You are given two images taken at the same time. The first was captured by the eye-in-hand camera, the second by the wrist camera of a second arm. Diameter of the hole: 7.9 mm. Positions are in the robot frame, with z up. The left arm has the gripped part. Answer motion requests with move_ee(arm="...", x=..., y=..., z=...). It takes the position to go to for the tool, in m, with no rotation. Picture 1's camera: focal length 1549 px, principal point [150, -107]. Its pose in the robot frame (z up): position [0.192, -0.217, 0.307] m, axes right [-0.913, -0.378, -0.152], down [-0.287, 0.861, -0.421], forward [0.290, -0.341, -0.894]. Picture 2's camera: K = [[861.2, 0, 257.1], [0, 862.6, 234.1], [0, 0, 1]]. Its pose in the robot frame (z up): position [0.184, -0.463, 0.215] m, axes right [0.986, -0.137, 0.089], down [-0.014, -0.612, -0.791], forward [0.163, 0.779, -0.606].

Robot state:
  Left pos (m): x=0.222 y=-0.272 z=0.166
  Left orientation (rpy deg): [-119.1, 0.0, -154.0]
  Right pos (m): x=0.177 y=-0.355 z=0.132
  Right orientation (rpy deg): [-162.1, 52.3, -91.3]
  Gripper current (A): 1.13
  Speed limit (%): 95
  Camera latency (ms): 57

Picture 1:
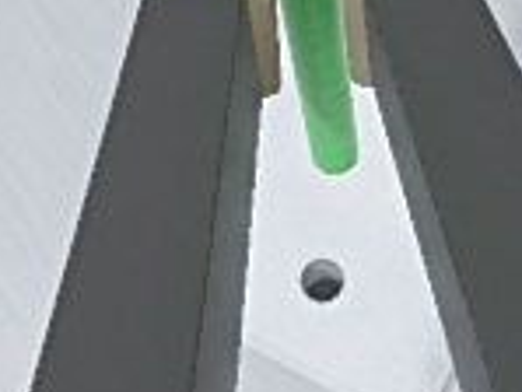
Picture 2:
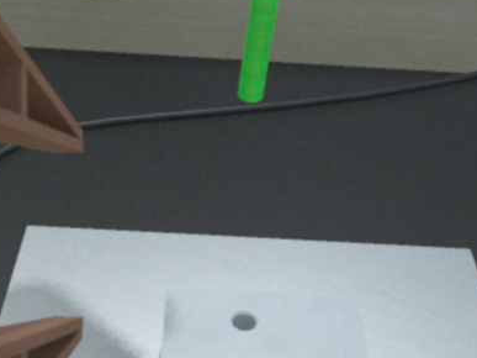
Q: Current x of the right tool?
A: 0.177
